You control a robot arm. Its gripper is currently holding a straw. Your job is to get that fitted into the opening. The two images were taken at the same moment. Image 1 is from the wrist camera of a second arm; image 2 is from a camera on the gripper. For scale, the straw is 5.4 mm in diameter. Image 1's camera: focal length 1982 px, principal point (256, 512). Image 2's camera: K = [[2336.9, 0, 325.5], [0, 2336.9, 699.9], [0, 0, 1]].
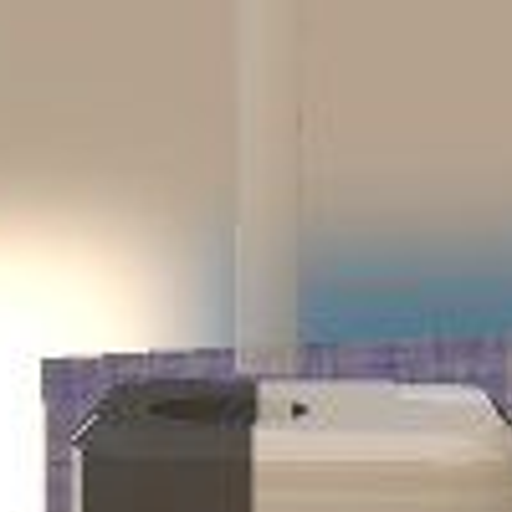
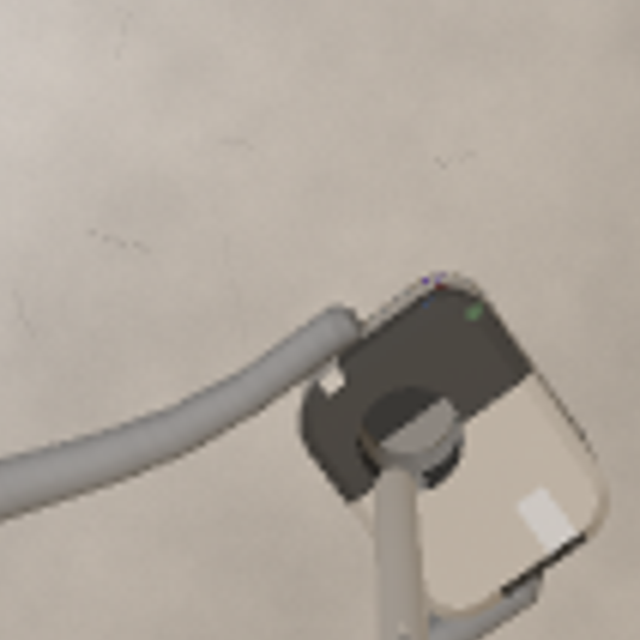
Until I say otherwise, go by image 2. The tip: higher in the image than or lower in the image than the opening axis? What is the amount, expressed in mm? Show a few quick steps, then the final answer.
Tip at (395, 488), opening at (410, 440)
Gap along the axis ≈ 4.3 mm
Pushed straight in, it lands at (395, 481)
Its miss has a component of 41.3 px toward the bottom of the picture
Scale that way ≈ 7.34 px/mm
Offset = 41.3 / 7.34 = 5.6 mm
So: Lower, 5.6 mm

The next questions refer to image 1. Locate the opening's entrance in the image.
(229, 409)

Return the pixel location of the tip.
(266, 369)

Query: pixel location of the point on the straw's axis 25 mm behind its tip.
(270, 71)

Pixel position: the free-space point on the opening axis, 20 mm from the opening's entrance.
(231, 181)

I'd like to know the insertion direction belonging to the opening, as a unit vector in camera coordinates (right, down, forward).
[-0.01, 0.98, 0.22]

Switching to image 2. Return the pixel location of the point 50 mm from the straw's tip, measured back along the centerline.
(399, 575)

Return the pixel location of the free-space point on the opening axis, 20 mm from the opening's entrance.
(413, 468)

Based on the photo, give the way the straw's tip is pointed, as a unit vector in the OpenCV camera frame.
[0.02, -0.28, 0.96]

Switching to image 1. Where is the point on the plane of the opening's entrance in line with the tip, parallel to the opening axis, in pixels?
(266, 419)
